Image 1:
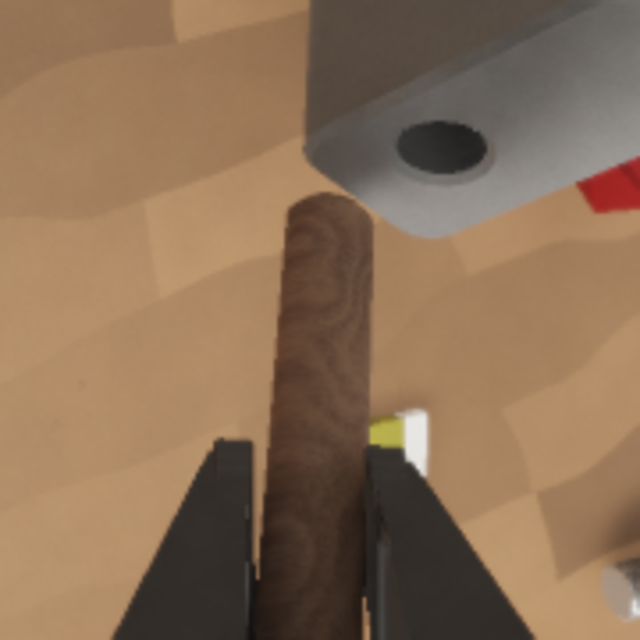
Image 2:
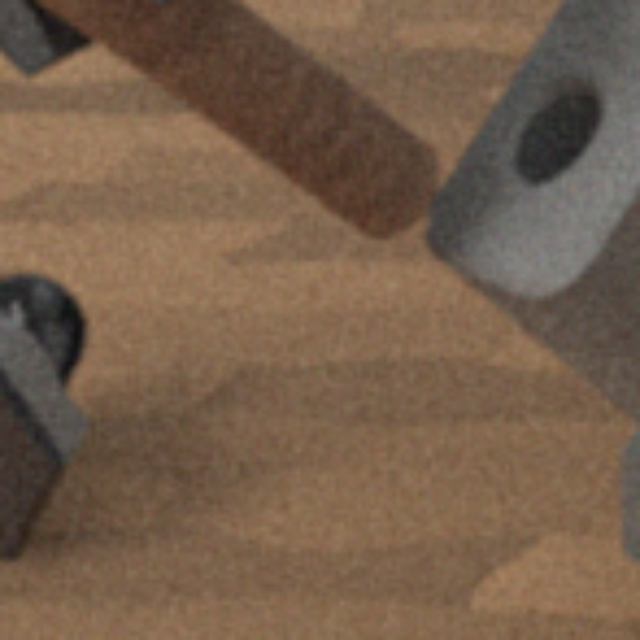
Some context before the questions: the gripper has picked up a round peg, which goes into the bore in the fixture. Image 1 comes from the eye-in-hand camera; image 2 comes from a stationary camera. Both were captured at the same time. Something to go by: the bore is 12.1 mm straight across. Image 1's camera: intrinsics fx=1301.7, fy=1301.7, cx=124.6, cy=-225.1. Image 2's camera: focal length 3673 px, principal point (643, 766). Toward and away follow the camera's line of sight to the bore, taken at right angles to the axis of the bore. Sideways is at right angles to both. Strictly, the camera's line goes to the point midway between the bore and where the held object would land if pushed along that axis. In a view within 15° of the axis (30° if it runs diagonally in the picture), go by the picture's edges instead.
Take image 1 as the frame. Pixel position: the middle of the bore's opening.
(441, 154)
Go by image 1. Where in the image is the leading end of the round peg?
(330, 209)
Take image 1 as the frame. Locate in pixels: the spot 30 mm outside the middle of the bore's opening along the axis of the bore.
(452, 367)
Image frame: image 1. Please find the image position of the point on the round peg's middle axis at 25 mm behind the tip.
(320, 392)
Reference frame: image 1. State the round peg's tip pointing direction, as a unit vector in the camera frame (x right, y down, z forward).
[0.16, -0.65, 0.74]
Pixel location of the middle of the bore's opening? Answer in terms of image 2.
(551, 131)
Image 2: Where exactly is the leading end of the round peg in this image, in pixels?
(408, 198)
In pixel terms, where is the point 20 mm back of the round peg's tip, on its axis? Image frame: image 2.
(281, 104)
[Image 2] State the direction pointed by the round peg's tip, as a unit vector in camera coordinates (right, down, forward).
[0.62, 0.39, 0.68]
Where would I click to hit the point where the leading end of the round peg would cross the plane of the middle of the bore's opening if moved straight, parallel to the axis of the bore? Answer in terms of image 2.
(446, 229)
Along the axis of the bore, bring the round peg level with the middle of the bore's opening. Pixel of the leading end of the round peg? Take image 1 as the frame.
(331, 170)
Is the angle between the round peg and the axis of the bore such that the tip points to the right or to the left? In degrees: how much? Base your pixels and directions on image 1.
1° right
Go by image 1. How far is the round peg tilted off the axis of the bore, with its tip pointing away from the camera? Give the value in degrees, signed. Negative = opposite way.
-3
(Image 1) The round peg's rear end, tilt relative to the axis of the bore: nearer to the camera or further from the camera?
further
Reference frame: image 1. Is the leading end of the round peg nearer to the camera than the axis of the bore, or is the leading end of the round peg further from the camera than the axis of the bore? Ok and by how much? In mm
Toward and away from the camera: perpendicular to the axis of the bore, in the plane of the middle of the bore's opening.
4.7 mm further
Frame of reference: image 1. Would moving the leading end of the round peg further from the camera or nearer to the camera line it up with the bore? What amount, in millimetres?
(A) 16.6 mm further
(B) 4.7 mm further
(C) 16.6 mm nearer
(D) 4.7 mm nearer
D
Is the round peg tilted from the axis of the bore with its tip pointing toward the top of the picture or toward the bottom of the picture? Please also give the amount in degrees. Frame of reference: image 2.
3° up
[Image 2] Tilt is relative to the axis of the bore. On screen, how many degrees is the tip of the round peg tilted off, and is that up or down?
3°, up
